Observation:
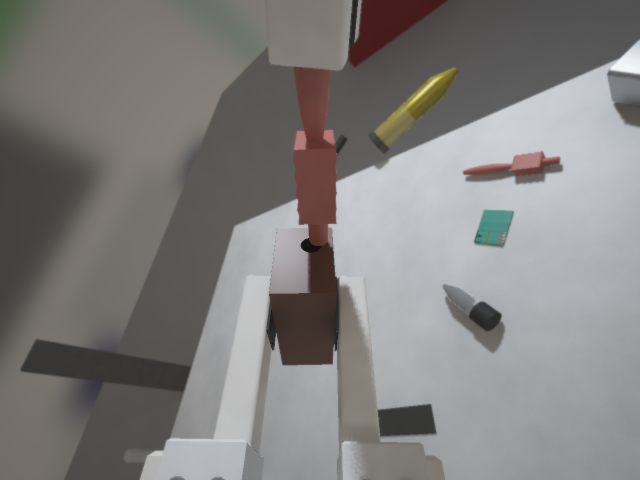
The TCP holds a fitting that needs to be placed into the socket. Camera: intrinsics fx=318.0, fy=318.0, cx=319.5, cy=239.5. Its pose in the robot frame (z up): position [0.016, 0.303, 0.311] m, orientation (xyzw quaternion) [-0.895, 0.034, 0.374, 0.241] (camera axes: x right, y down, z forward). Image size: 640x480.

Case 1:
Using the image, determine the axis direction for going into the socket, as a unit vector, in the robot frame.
[-0.62, -0.32, -0.71]
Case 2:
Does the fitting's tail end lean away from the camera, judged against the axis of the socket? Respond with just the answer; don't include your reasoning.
yes
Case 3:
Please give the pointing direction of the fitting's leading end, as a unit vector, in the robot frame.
[-0.56, -0.44, -0.71]
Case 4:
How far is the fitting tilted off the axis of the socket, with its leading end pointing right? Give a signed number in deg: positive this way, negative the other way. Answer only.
1
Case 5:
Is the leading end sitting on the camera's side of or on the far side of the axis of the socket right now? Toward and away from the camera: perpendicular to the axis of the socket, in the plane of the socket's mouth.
far side
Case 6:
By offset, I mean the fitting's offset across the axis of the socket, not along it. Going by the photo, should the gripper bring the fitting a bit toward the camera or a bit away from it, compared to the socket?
A bit toward the camera, 1.2 mm.
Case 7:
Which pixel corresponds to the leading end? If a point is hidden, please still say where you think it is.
(318, 241)
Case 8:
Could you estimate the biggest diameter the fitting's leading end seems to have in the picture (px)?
17 px
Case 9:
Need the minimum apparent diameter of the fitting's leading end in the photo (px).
10 px
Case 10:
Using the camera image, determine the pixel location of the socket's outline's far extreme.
(310, 237)
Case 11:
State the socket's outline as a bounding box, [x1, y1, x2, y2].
[300, 237, 321, 252]
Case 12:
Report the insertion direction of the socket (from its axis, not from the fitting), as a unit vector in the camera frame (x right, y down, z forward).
[0.00, 0.72, 0.69]
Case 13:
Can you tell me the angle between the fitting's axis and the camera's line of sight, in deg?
54°
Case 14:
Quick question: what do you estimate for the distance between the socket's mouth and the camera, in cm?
10.1 cm
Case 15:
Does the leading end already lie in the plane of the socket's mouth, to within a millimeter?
yes
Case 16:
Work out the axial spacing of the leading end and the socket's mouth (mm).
0.5 mm
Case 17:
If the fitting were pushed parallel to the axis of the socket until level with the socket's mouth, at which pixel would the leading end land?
(318, 242)
